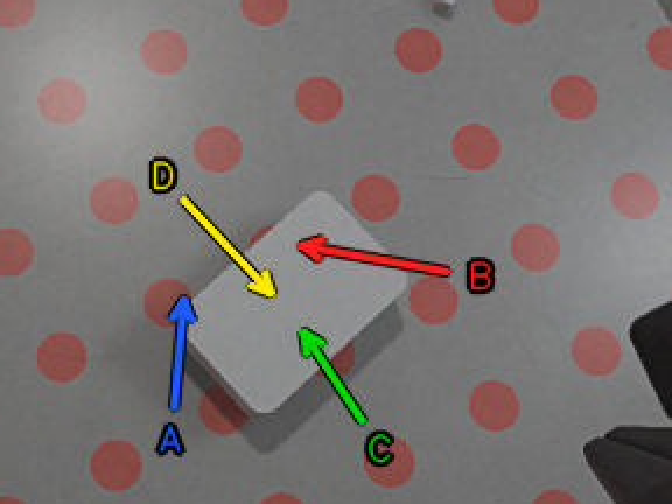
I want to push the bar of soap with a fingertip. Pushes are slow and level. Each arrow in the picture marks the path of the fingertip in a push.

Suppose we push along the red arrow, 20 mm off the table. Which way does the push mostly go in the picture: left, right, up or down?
left

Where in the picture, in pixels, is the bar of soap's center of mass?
[287, 305]

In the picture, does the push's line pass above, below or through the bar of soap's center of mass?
Above it

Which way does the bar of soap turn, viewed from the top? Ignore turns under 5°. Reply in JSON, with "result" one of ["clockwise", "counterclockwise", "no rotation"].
{"result": "counterclockwise"}
